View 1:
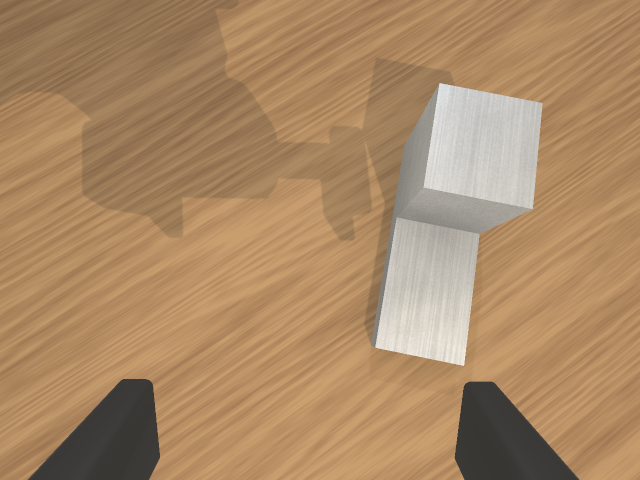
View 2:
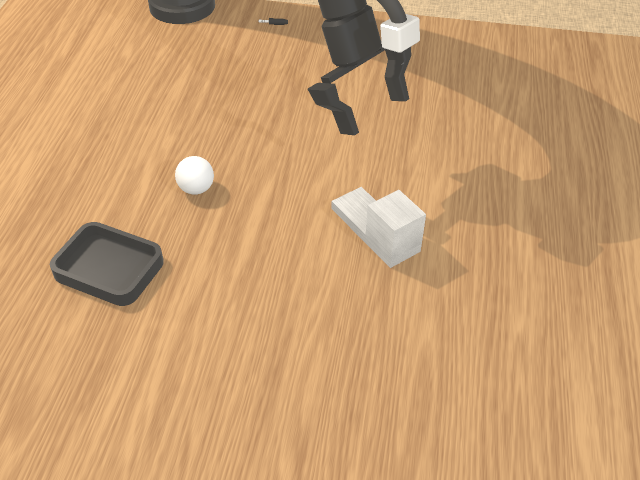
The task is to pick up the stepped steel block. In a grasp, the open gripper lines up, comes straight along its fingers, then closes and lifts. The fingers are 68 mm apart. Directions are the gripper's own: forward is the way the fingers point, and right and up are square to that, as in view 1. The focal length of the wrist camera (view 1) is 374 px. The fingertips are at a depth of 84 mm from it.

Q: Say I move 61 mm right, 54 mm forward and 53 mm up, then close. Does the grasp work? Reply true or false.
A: false

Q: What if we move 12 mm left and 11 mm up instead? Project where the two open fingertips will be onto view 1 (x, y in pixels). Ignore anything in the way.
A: (96, 376) and (410, 378)

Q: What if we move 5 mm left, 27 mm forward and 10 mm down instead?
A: (180, 386) and (405, 388)

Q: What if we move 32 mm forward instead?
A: (198, 347) and (420, 349)
